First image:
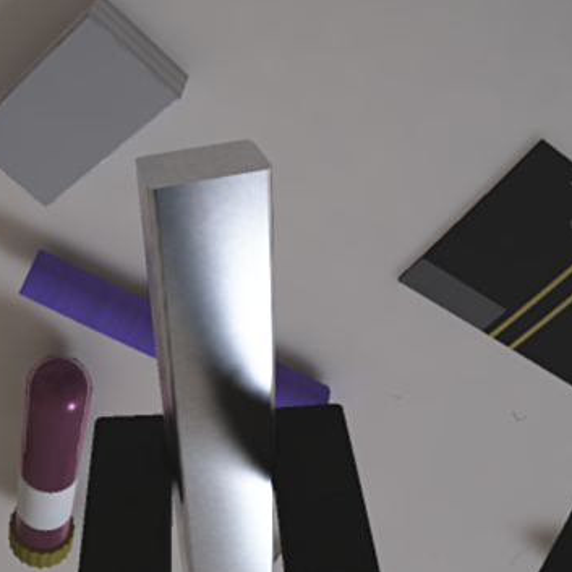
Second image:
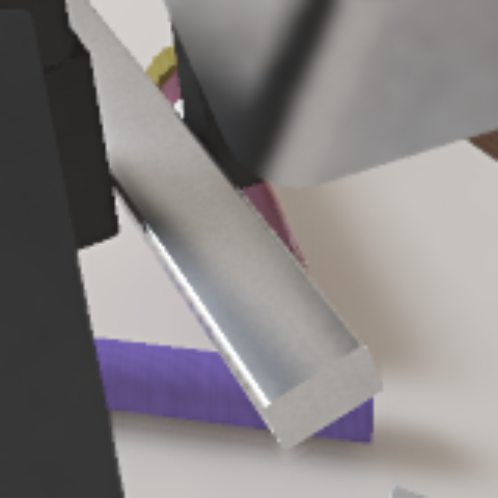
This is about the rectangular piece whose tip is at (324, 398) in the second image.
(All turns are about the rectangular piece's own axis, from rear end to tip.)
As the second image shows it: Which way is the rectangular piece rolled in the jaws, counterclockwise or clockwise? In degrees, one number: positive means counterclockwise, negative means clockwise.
13.2

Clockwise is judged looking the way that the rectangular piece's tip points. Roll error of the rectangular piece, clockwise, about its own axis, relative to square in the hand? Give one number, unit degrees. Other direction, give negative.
13.2

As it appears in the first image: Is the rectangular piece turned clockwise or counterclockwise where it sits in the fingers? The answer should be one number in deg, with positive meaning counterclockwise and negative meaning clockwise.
13.2
